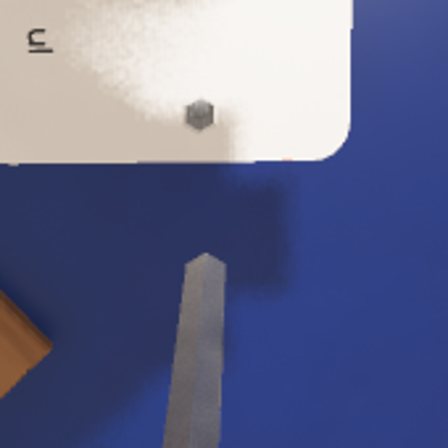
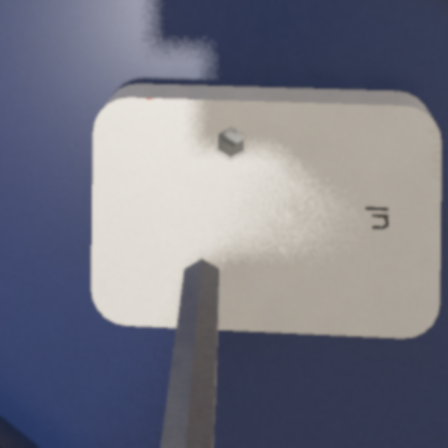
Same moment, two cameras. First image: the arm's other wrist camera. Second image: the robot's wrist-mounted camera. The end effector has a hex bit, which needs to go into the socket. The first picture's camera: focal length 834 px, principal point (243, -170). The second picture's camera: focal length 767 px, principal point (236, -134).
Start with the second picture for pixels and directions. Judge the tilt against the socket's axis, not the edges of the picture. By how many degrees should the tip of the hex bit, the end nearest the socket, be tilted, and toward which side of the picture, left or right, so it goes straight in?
3° to the right

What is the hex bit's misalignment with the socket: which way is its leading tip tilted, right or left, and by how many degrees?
Left, 3 degrees

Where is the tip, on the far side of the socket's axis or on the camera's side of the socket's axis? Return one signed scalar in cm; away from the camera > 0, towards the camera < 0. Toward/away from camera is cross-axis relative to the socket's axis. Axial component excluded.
-0.10

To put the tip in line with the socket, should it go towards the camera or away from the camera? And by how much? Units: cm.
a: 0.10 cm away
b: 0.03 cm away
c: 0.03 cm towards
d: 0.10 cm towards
a

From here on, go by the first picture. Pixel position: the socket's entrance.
(200, 115)

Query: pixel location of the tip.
(206, 273)

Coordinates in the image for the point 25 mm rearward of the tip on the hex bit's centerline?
(195, 404)

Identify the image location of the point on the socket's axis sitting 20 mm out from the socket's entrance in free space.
(200, 155)

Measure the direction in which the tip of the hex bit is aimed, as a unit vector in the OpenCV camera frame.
[0.00, 0.00, 1.00]

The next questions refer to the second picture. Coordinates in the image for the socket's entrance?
(230, 143)

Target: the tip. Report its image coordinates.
(201, 277)

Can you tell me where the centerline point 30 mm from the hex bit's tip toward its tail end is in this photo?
(189, 432)

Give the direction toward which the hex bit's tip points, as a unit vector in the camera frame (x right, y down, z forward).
[0.00, 0.00, 1.00]

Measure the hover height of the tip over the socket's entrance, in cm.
5.70 cm

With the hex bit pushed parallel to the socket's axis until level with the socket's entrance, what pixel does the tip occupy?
(228, 138)

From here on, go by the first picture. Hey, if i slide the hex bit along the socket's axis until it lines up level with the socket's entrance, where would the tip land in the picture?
(202, 121)
